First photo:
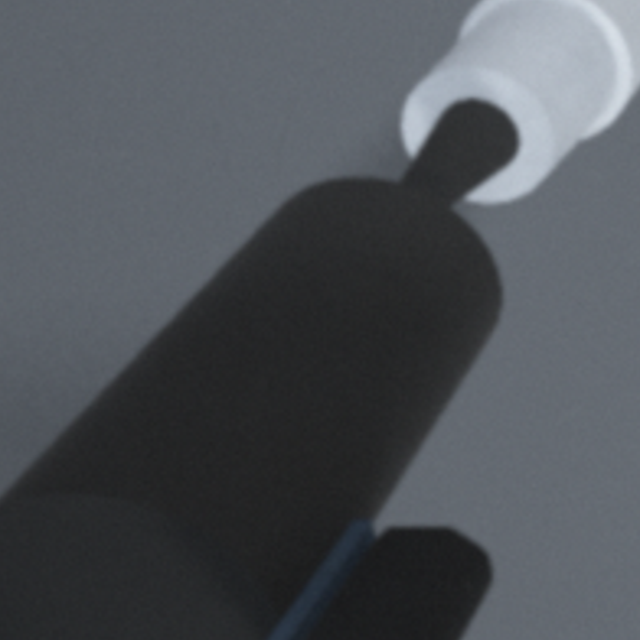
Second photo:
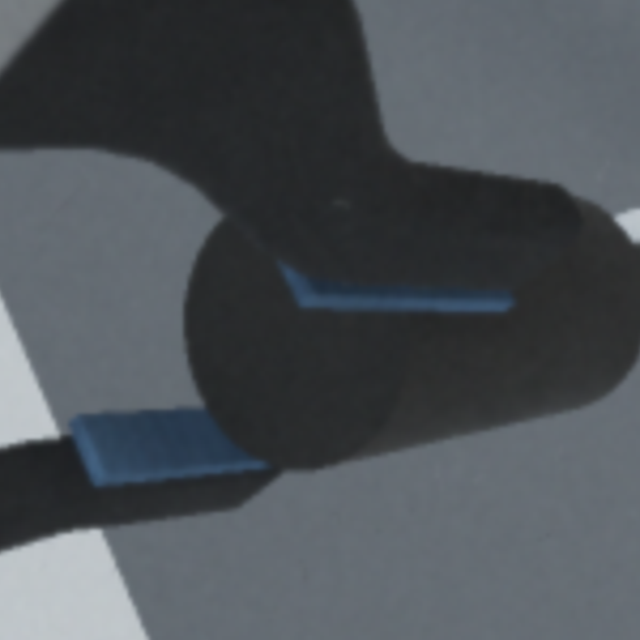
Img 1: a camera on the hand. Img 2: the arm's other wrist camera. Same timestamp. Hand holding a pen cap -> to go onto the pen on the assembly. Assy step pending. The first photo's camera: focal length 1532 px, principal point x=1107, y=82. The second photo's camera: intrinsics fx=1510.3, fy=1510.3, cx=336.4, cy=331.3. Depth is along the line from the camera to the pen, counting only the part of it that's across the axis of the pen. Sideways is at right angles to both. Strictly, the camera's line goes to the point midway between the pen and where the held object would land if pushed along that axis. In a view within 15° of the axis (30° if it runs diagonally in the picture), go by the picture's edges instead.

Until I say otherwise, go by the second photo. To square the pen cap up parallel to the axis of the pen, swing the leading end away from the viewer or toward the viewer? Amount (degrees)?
2° toward
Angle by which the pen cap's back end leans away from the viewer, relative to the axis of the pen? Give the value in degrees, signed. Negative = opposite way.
-2
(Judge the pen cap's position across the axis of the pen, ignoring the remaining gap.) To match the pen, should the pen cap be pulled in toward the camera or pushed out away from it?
Pushed out
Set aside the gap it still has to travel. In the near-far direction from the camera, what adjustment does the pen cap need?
Move it farther from the camera.
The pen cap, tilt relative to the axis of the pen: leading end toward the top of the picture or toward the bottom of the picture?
Up
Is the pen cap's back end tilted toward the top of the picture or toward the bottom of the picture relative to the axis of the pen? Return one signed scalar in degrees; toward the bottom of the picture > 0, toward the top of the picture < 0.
3
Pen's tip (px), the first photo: x=426, y=191
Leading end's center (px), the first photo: x=384, y=277
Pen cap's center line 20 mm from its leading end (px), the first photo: x=252, y=446
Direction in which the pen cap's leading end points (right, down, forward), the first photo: [0.00, -0.44, 0.90]
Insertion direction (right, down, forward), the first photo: [0.00, -0.38, 0.93]
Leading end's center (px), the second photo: x=549, y=302
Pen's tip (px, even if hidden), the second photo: x=586, y=277
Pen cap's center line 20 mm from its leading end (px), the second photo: x=417, y=316
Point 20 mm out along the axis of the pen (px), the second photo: x=460, y=271
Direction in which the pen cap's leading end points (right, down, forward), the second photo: [0.59, -0.07, 0.81]
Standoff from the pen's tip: 9.2 mm
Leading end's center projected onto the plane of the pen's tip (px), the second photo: x=602, y=303
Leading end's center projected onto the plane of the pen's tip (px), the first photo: x=432, y=222
